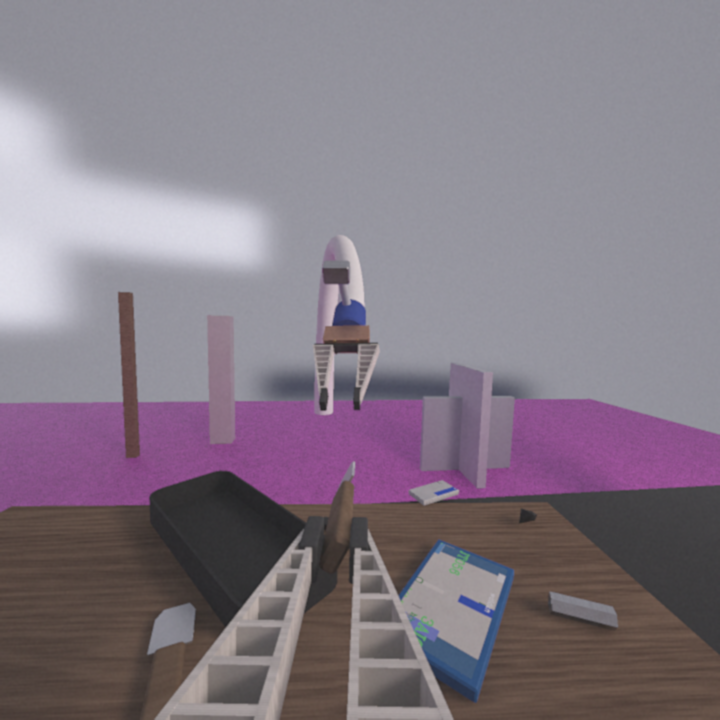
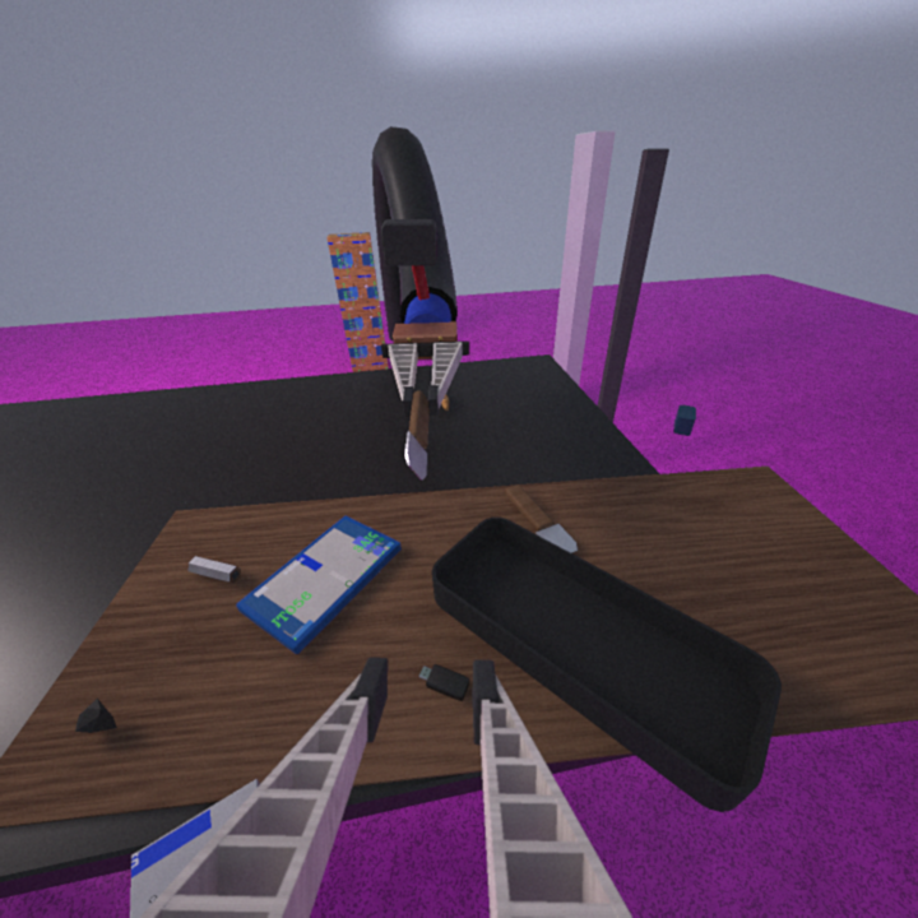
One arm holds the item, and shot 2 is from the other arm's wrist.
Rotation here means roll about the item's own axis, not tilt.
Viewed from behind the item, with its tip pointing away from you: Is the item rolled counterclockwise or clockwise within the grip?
clockwise
